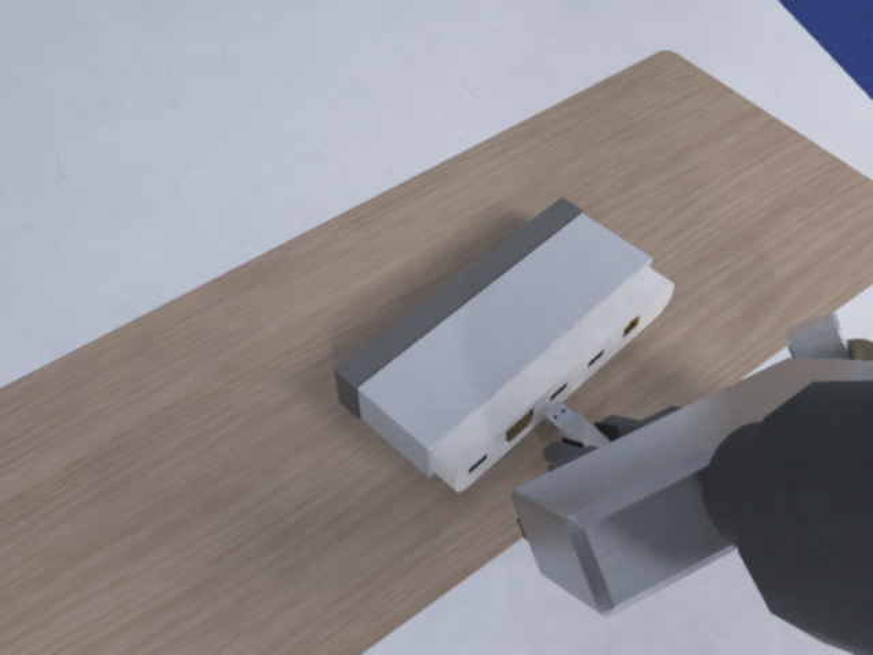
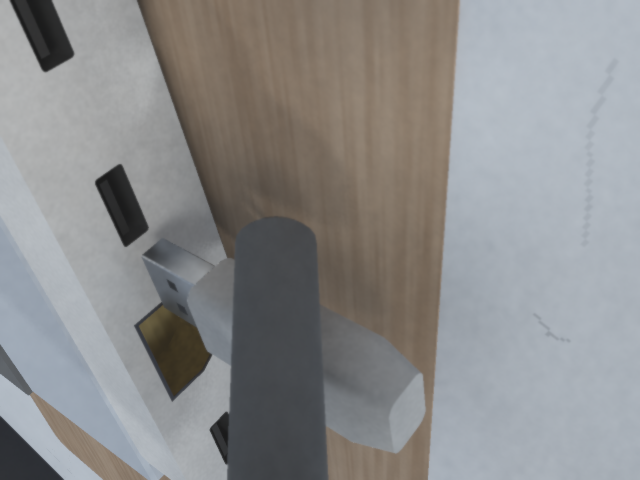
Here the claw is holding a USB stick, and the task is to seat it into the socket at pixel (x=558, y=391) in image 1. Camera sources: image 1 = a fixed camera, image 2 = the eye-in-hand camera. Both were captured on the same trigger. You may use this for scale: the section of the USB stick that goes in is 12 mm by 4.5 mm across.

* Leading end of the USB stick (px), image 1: [550, 409]
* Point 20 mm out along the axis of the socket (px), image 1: [589, 415]
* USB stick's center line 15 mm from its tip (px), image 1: [572, 428]
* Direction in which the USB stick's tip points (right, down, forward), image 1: [-0.65, -0.59, 0.49]
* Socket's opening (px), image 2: [123, 206]
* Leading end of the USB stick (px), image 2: [162, 273]
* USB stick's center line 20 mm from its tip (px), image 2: [258, 327]
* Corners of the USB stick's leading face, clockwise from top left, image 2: [139, 255], [162, 236], [184, 289], [163, 308]
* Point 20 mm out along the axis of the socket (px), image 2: [215, 247]
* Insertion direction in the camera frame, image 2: [-0.77, -0.29, 0.57]
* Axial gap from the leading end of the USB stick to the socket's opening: 4.4 mm
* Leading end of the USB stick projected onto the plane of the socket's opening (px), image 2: [144, 264]
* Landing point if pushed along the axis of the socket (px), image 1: [544, 404]

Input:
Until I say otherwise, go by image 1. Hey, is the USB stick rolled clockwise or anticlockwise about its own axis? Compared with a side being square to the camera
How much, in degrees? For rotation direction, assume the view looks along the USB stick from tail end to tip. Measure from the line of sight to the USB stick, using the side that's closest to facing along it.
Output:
Clockwise, 26 degrees

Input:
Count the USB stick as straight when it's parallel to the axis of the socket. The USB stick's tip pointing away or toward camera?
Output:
away

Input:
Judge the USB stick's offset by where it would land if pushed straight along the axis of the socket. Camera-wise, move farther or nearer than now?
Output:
Farther

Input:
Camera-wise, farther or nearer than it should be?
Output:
Nearer

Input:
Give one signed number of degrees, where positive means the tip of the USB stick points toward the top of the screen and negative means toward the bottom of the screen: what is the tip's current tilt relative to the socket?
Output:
4

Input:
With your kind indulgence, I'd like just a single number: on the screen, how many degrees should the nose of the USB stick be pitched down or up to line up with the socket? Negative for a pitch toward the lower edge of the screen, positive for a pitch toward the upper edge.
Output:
-4°

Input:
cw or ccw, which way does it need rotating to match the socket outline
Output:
cw

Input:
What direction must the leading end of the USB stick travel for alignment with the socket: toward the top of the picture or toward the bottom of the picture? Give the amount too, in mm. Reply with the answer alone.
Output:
Up, 9.3 mm

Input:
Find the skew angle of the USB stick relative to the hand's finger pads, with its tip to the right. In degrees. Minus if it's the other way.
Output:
-14

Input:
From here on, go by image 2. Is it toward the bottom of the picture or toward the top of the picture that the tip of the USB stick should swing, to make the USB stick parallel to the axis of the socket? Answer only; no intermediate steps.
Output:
Down

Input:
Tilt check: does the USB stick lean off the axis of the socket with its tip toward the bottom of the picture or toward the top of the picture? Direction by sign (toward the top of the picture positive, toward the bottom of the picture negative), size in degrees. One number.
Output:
3
